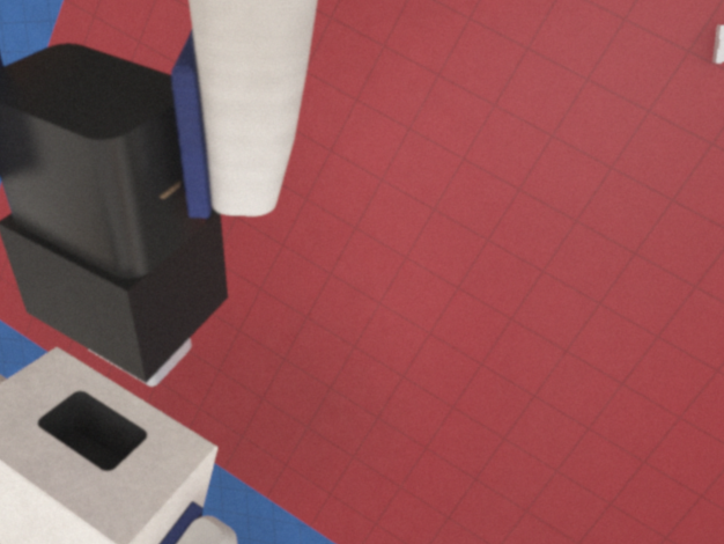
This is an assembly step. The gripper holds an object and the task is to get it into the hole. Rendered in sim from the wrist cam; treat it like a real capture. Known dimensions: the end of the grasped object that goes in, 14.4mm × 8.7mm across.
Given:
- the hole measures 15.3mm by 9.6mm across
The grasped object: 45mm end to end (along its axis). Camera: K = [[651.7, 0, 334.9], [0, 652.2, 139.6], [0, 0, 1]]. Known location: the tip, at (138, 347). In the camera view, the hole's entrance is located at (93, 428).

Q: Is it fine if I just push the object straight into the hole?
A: No. Tilt the object's tail end 14° right and 10° to the far side, pivoting on its tip. Roll it 3° counterclockwise, as seen from its tail end. Move the object 4.6 mm left. Then push it straight in.

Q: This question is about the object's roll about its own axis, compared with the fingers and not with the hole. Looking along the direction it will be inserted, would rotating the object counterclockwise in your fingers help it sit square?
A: Yes

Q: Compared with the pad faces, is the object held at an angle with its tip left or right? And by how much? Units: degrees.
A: 0°
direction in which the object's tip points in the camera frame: [-0.03, 0.83, 0.55]
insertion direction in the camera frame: [-0.25, 0.90, 0.35]
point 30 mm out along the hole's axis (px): (117, 270)
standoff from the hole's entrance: 16.9 mm
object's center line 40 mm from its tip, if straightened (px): (181, 100)
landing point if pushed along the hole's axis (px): (123, 431)
